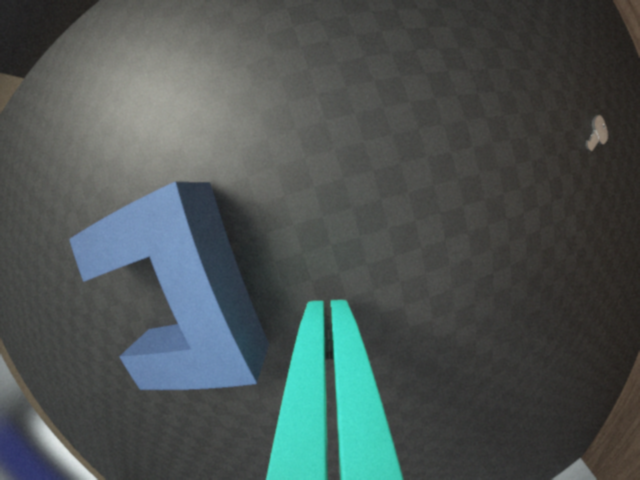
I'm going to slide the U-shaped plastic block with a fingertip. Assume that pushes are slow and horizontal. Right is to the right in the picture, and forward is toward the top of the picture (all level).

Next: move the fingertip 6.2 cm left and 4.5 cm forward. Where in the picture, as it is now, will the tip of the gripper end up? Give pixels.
[189, 206]

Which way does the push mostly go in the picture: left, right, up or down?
left

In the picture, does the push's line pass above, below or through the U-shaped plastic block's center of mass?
Above it

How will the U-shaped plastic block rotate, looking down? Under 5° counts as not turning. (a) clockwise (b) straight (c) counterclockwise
c

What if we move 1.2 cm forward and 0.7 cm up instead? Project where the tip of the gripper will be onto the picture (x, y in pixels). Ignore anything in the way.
[328, 284]

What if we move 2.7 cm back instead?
[326, 353]
